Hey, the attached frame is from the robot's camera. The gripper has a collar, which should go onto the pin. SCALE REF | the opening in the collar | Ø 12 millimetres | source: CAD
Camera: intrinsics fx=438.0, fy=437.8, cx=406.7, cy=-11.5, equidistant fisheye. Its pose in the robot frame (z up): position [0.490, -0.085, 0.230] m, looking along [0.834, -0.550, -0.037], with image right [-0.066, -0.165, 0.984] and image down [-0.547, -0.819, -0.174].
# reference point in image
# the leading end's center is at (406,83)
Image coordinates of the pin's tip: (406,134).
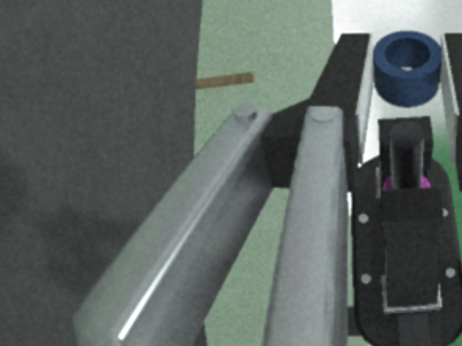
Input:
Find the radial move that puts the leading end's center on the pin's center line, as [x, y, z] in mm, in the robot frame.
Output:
[-3.9, 0.0, -0.3]
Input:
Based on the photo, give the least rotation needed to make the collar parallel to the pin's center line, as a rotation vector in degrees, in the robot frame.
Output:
[-1, 0, -2]
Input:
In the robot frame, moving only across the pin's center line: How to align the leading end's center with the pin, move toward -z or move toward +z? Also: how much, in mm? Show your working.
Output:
Move to the right ≈ 0.0 mm, along [-0.07, -0.17, 0.98]
Move further from the camera ≈ -3.9 mm, along [1.00, -0.01, 0.06]
z: 0.0 × 0.98 + -3.9 × 0.06 = -0.2 mm
Final answer: -z, 0.2 mm
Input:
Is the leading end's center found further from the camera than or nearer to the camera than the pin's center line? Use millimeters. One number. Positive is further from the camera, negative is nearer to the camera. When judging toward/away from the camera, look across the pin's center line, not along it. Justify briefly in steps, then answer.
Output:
Leading end at (406,83), pin at (406,134)
Gap along the axis ≈ 18.3 mm
Pushed straight on, it lands at (406,124)
Its miss has a component of 9.9 px further from the camera
Scale that way ≈ 2.53 px/mm
Offset = 9.9 / 2.53 = 3.9 mm
Final answer: 3.9
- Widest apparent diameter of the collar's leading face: 65 px
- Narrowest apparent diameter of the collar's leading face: 48 px
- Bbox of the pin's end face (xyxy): [389, 121, 423, 148]
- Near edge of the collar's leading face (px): (406,108)
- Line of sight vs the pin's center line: 38°
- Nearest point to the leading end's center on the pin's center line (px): (406,93)
